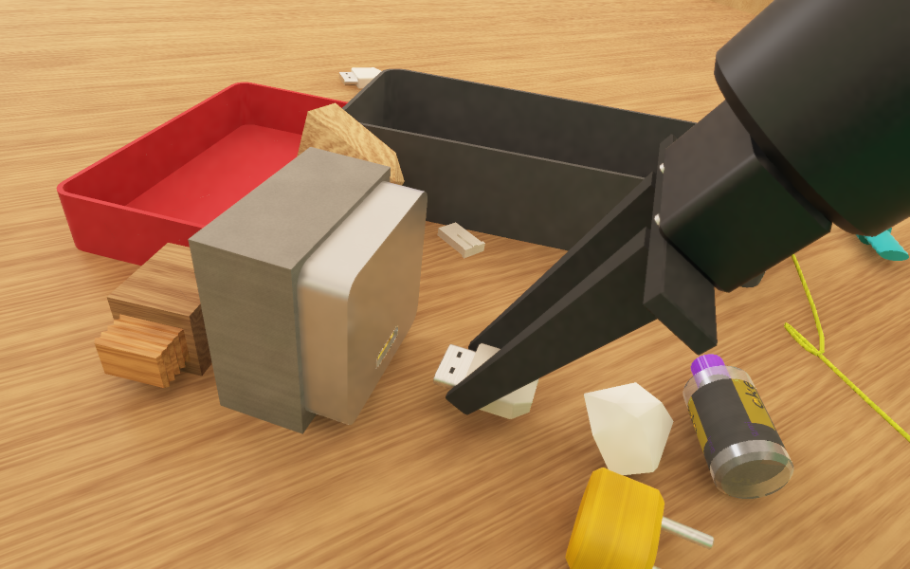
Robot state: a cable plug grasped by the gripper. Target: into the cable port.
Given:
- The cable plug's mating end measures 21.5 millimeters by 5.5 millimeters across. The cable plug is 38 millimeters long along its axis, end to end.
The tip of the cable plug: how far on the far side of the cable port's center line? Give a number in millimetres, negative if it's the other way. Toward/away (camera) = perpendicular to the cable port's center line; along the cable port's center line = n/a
0.0

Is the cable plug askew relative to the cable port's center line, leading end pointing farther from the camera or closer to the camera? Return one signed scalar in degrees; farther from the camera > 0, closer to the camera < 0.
0.0
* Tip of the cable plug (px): (441, 363)
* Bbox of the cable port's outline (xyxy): [376, 327, 397, 366]
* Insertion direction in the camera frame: [-0.95, -0.27, 0.18]
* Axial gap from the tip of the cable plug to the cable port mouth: 23.5 mm
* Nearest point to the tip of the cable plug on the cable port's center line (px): (441, 363)
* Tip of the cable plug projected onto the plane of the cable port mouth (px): (387, 346)
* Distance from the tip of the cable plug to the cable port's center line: 0.0 mm
